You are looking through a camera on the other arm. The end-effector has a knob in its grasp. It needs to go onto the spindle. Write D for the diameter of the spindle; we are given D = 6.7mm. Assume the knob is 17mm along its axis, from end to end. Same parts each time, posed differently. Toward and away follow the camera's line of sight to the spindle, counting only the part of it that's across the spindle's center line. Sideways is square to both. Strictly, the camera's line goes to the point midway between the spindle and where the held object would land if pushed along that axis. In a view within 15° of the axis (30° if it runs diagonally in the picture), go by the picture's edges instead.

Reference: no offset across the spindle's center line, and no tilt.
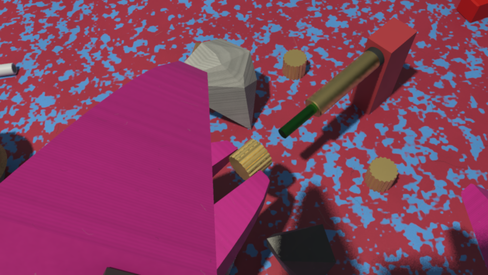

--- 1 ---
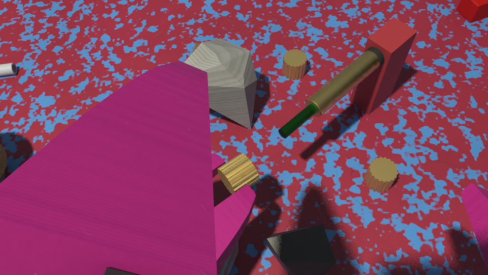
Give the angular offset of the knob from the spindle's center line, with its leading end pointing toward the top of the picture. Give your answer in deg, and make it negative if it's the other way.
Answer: -6.5
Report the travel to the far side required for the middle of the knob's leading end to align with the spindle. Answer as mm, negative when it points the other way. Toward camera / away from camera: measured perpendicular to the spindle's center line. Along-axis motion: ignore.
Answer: -3
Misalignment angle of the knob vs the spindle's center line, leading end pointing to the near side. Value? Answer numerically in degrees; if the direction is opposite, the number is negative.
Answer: 3.0
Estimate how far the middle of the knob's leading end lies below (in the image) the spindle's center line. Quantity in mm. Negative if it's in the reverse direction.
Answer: 3

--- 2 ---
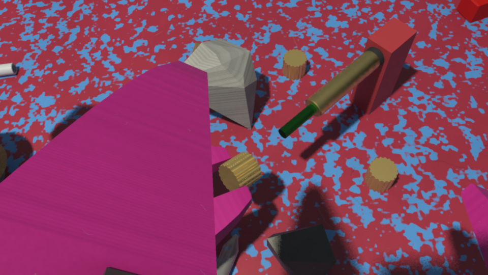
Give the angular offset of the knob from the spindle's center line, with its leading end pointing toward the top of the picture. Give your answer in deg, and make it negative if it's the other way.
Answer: -6.2
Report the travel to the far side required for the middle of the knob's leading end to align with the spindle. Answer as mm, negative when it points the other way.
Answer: -6
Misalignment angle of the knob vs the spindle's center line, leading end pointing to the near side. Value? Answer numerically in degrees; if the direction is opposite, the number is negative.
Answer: -12.2
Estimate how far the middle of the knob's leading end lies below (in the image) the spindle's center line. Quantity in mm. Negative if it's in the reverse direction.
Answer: 2

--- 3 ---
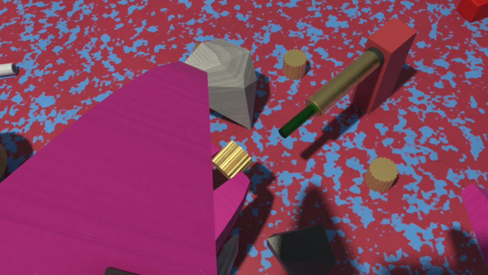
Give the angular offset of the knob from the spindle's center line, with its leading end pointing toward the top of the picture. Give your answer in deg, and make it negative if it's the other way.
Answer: 6.4
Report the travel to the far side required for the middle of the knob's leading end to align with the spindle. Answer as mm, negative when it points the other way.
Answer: -10
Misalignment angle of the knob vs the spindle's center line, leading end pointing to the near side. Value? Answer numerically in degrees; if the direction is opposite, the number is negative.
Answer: 8.8
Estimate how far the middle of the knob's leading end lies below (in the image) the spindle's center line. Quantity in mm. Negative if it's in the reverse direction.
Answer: -7

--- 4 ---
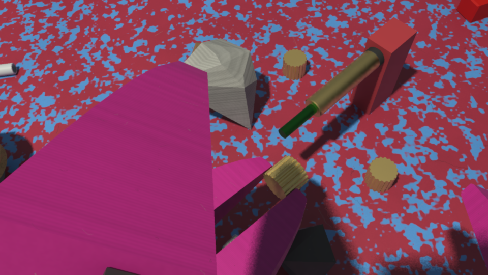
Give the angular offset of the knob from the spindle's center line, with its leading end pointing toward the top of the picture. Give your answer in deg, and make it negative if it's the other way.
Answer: -1.4
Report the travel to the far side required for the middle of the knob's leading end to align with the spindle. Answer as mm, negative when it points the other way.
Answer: 8
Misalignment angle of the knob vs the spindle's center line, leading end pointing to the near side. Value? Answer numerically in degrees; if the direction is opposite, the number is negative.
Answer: 0.8
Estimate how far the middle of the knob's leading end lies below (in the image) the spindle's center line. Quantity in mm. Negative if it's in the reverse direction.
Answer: 20

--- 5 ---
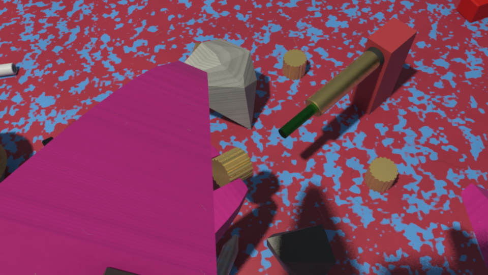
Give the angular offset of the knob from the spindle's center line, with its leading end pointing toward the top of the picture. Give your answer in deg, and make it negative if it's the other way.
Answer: -9.6
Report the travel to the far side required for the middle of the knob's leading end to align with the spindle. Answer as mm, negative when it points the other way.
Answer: -2
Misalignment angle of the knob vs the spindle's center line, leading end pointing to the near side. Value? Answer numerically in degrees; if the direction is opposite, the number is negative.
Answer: -14.4
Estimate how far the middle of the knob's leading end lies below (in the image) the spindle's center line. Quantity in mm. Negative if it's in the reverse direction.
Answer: -2

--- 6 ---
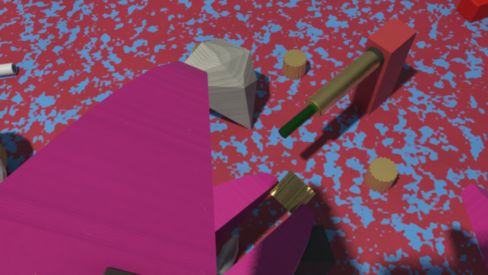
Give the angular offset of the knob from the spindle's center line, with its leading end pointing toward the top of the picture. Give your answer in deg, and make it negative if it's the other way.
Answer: 6.3
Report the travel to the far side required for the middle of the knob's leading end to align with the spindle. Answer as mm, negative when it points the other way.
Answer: 10
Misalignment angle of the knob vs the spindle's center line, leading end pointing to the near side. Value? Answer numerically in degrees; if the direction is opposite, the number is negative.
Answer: 18.7
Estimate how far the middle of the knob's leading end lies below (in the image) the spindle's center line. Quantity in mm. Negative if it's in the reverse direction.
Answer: 28
